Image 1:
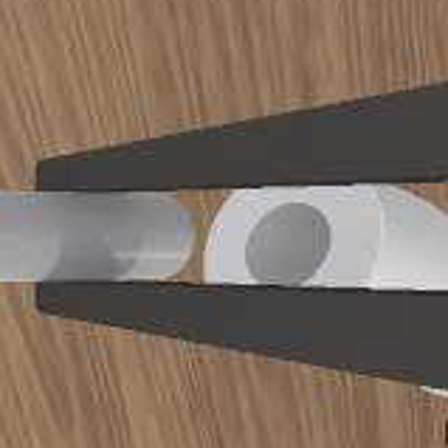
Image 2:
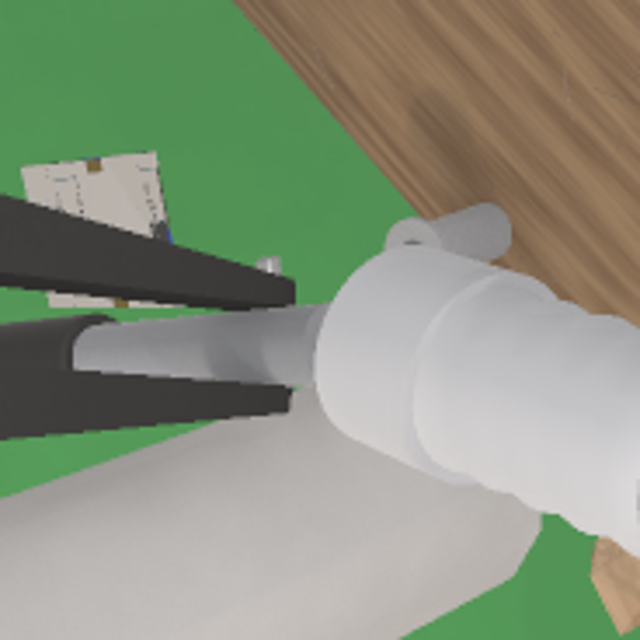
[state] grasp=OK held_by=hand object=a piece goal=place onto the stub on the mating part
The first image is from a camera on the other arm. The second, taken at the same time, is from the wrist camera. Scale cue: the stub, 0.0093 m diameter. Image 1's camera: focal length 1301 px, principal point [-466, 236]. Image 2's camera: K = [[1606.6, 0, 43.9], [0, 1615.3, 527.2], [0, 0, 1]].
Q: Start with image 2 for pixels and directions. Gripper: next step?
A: Tilt the piece's back end 16° toward the top of the picture and 3° away from the viewer, pivoting on its leading end. Move the piece 0.1 cm toward the top of the picture and 0.5 cm away from the viewer. Then push it straight on.
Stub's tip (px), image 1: [156, 236]
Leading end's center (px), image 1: [286, 245]
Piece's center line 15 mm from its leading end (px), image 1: [372, 282]
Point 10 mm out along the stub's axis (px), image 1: [220, 236]
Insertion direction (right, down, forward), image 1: [-0.91, 0.00, -0.41]
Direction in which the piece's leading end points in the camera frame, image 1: [-0.88, -0.28, -0.38]
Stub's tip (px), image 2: [334, 343]
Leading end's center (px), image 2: [395, 345]
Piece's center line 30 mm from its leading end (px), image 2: [610, 427]
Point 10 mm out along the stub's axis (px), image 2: [395, 340]
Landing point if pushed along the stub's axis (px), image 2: [304, 350]
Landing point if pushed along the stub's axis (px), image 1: [192, 246]
